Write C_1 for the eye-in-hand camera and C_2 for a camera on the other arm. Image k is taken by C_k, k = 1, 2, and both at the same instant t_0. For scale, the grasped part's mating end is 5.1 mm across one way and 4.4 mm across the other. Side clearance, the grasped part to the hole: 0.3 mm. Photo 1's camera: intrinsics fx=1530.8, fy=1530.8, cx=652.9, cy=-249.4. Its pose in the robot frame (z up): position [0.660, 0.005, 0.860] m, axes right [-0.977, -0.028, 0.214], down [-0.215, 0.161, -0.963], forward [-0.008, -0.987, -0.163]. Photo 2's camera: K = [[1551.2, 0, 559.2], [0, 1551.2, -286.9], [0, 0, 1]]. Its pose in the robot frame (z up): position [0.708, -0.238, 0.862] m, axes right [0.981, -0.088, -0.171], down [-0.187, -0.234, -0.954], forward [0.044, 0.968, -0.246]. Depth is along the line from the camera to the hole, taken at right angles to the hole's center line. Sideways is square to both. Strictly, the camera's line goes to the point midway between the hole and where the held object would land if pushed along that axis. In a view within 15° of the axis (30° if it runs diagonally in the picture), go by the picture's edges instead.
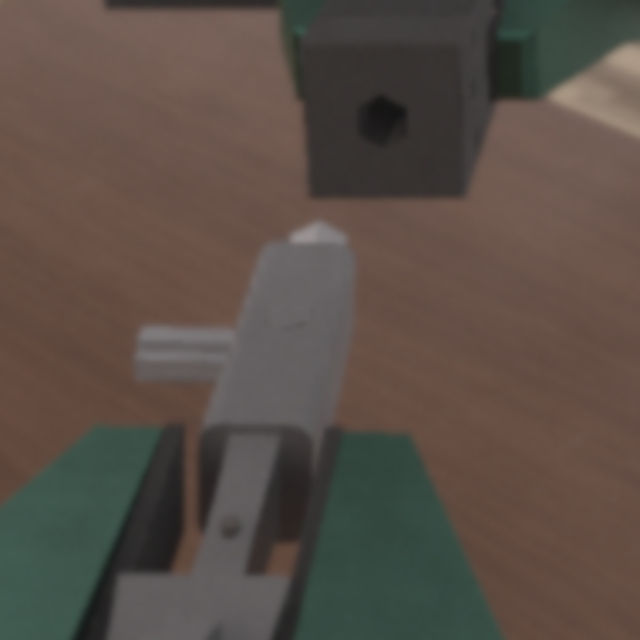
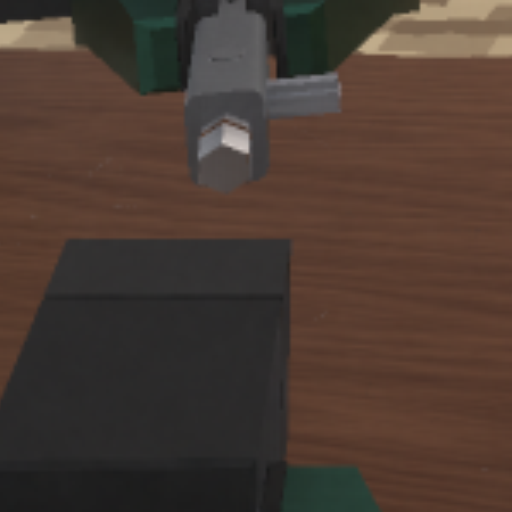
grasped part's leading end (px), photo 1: [319, 247]
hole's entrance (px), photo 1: [382, 121]
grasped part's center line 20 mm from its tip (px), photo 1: [275, 408]
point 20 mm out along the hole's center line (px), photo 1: [334, 220]
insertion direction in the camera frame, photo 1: [0.03, -0.18, 0.98]
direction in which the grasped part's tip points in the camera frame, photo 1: [-0.06, -0.24, 0.97]
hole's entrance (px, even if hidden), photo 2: [180, 337]
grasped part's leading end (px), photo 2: [224, 169]
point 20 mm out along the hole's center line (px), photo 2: [216, 196]
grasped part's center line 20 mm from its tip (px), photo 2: [230, 82]
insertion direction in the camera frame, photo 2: [0.08, 0.21, -0.97]
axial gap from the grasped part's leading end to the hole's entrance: 24.7 mm
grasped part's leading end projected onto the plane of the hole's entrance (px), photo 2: [182, 337]
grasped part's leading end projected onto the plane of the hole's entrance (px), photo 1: [381, 121]
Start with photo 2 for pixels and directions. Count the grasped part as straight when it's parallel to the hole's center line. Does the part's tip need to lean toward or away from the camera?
It needs to lean away from the camera.
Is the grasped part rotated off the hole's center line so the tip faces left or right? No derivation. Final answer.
right
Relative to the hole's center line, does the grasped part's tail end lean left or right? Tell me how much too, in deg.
4.3 deg left
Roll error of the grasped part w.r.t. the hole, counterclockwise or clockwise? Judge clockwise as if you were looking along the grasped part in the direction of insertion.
clockwise
